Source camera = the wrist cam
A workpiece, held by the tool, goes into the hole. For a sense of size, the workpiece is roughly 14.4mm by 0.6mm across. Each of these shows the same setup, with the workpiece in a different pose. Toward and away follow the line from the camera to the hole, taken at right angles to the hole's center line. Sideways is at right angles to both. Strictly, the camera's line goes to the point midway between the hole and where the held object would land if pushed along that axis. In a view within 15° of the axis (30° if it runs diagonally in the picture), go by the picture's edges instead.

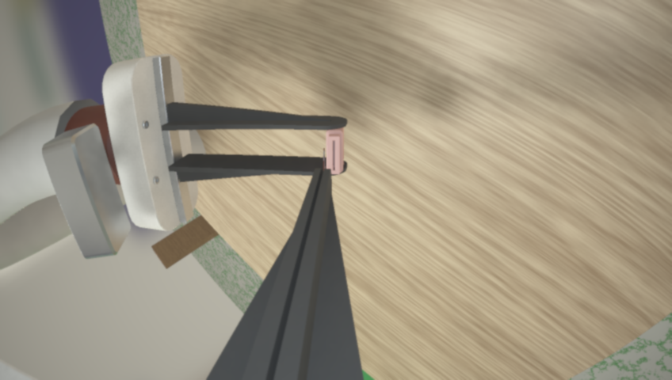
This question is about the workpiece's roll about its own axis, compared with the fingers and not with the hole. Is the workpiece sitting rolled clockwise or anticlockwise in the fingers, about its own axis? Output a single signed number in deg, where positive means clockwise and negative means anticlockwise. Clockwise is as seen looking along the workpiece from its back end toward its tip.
0

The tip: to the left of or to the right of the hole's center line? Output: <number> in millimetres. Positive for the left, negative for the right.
4
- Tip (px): (324, 163)
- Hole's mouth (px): (334, 155)
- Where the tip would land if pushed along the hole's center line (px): (326, 155)
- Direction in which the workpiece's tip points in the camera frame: [-0.02, -0.42, 0.91]

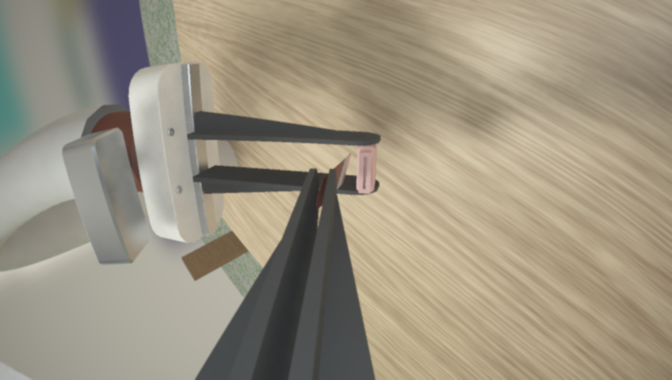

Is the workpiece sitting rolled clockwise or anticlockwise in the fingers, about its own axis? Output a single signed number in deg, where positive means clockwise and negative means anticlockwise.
15

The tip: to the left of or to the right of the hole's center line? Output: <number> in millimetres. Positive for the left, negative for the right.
8
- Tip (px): (346, 168)
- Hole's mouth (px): (364, 173)
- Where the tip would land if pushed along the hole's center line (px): (346, 168)
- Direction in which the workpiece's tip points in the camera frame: [0.30, -0.33, 0.90]

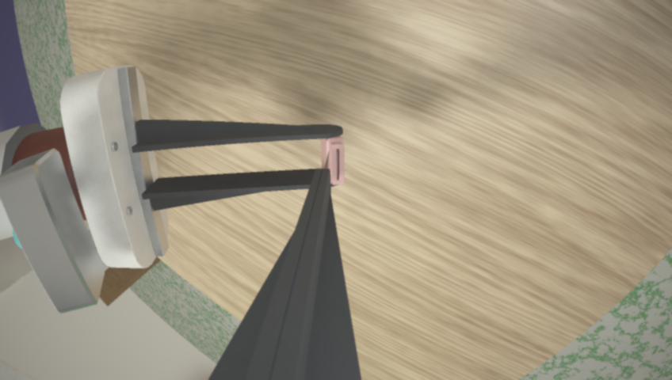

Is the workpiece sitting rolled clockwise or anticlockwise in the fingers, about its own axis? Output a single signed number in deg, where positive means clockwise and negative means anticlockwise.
0

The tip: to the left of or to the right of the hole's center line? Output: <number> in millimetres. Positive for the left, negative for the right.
4
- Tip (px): (329, 166)
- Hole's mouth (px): (338, 164)
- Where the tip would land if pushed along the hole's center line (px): (329, 165)
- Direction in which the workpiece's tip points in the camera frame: [0.05, -0.37, 0.93]

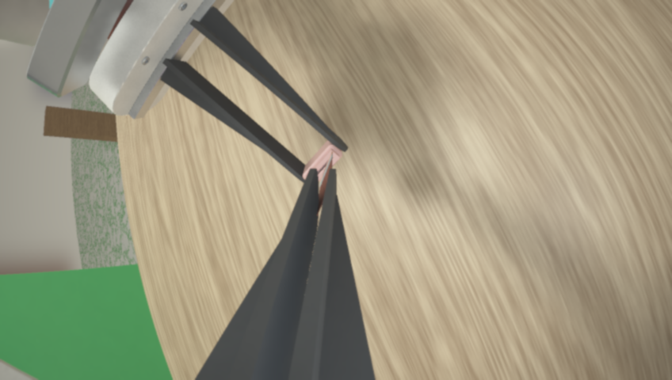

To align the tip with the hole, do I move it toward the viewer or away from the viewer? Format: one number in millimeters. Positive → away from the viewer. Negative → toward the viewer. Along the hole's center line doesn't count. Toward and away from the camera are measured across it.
3

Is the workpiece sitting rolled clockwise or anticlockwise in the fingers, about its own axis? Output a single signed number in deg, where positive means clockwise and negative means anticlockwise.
21

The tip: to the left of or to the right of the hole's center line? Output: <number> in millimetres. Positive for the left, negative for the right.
-2
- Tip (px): (326, 165)
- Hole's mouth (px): (322, 168)
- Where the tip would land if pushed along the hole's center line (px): (326, 162)
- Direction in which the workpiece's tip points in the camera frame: [0.00, -0.37, 0.93]
